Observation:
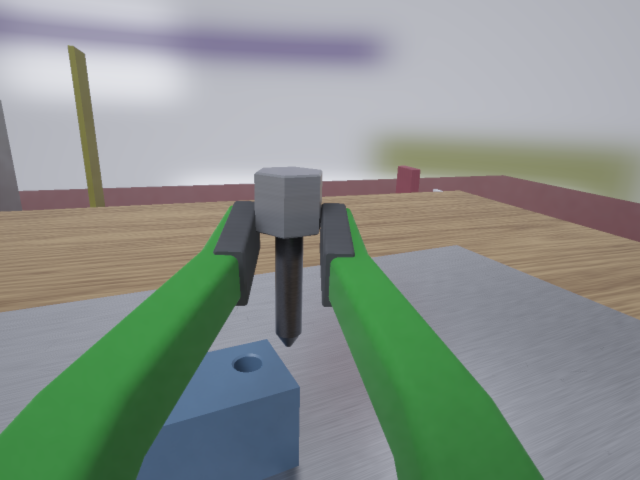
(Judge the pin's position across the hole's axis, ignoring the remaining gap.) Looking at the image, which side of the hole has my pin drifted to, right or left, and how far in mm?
Right, 13.0 mm
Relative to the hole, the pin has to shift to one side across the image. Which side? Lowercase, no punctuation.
left
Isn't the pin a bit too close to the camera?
Yes
